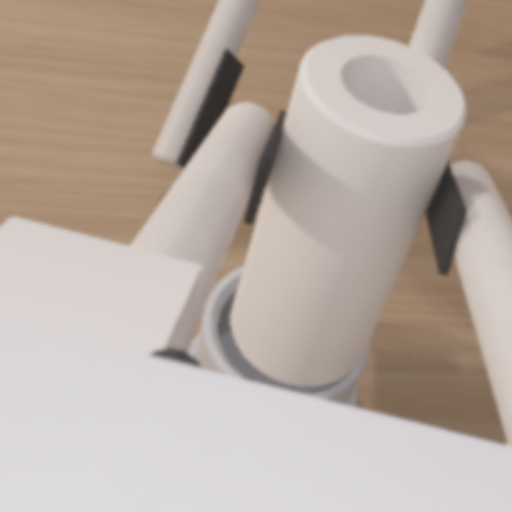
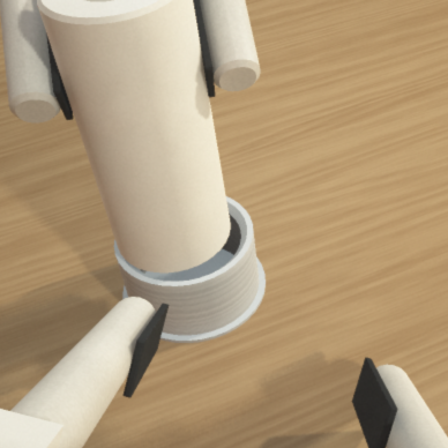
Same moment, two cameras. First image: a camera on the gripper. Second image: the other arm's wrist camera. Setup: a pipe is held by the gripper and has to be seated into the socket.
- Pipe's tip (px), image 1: (300, 324)
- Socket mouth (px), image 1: (288, 325)
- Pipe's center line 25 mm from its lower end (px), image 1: (324, 256)
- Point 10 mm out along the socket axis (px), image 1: (296, 300)
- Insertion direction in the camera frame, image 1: [-0.24, 0.78, 0.57]
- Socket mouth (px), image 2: (183, 235)
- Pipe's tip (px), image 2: (173, 231)
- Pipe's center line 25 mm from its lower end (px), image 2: (156, 164)
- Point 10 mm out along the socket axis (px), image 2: (178, 209)
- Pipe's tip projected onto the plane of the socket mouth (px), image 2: (174, 236)
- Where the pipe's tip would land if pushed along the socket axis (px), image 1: (298, 329)
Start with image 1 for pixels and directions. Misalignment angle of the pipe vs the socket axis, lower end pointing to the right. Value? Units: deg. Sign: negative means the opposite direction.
-1
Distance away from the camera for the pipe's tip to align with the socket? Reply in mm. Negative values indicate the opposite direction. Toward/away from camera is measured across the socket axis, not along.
0
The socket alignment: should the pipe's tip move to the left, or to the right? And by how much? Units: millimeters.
3 mm left
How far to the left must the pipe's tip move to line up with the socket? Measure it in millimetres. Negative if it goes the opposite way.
3
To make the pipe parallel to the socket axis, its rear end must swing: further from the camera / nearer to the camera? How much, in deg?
1° nearer
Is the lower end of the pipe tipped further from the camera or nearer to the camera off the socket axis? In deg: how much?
1° nearer
